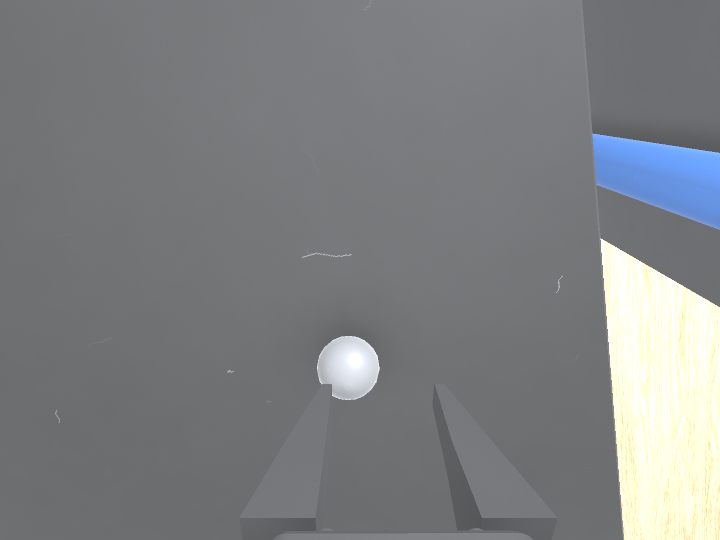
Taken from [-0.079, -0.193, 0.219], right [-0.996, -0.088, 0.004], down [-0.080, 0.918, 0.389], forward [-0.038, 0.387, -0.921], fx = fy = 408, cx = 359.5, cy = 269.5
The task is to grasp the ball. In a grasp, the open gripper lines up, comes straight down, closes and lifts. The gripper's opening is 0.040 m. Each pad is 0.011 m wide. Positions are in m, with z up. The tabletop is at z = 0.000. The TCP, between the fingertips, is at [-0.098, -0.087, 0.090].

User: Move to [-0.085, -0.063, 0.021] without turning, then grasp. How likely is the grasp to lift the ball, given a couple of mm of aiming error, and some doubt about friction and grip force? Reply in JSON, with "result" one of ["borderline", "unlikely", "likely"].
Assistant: {"result": "unlikely"}

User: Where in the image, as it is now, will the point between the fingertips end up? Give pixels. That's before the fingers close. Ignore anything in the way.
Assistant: [349, 345]

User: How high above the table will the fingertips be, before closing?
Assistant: 0.021 m

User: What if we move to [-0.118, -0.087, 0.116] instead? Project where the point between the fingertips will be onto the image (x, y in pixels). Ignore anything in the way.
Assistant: [444, 448]

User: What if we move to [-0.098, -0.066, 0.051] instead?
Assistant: [373, 374]

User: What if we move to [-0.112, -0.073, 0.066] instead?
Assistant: [406, 385]

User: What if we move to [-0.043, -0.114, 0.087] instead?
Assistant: [243, 318]

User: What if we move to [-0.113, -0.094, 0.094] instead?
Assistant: [425, 389]

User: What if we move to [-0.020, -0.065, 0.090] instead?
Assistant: [186, 423]

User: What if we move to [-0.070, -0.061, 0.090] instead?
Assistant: [309, 437]

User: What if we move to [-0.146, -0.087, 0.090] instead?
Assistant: [501, 402]
